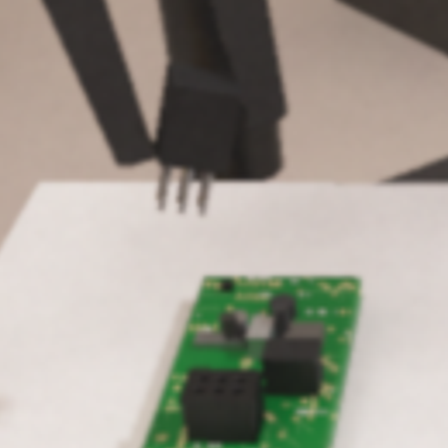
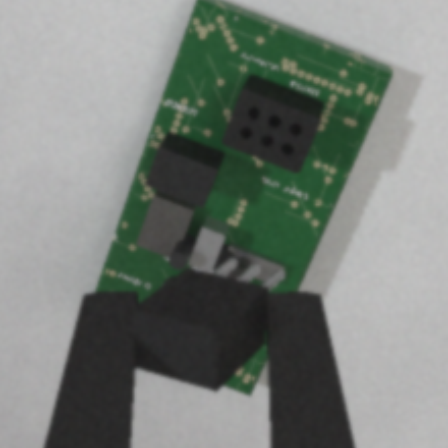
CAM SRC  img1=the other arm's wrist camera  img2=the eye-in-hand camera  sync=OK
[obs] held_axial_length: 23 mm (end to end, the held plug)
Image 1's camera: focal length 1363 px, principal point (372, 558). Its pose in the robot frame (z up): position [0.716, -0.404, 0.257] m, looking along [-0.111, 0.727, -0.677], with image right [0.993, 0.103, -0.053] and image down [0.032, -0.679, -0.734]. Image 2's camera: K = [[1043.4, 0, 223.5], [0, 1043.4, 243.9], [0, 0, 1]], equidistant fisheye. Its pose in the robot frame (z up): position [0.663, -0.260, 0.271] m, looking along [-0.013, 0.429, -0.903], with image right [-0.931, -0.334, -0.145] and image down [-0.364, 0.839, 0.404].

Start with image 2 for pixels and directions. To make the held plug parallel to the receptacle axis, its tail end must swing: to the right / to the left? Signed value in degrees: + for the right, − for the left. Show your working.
Tip at (255, 279)
20 mm back along its center line: (185, 340)
If it were straight, that would be at (235, 353)
The difference has a component of 51.6 px to the left
At about 8.41 px/mm, that's 51.6 / 8.41 = 6.1 mm
Its tail end leans asin(6.1 / 20) = 18° that way, so its tip points to the right
So: 18

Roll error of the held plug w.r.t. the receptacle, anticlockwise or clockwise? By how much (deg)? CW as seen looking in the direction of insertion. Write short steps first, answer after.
Across its tip, its midline runs from (229, 273) to (282, 286)
Matched to the receptacle, that would run from (231, 265) to (280, 294)
So it's rolled about 18° anticlockwise
So: anticlockwise, 18°

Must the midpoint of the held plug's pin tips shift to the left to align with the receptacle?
yes

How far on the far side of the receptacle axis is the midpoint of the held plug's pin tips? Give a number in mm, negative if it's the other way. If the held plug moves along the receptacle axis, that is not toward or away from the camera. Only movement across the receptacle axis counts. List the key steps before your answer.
Image 2: tip at (255, 279), receptacle at (270, 131)
Image 1: tip at (180, 207), receptacle at (220, 384)
Let g be the gap along the axis, d the offset away from image 2's camera, and s the offset to the right in image 2
s ≈ 4.1 mm
In image 2 it looks 19.5 mm out along the axis: 0.32 g + 0.95 d - 0.04 s = 19.5
In image 1 it looks 30.6 mm out along the axis: 0.82 g + 0.56 d + 0.11 s = 30.6
Solving: g = 29.4 mm, d = 10.8 mm
So: 10.8

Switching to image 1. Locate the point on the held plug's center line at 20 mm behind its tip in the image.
(201, 96)

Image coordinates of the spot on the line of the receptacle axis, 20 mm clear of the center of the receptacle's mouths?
(205, 287)

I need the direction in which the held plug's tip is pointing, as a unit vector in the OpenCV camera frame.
[-0.26, 0.73, 0.63]

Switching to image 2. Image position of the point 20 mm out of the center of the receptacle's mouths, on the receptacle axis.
(255, 175)

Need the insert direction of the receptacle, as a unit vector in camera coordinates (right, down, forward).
[0.15, -0.40, 0.90]

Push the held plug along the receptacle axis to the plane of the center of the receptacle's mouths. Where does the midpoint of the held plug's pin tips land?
(277, 200)

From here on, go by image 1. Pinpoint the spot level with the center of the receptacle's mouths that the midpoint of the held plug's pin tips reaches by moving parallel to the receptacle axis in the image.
(203, 350)
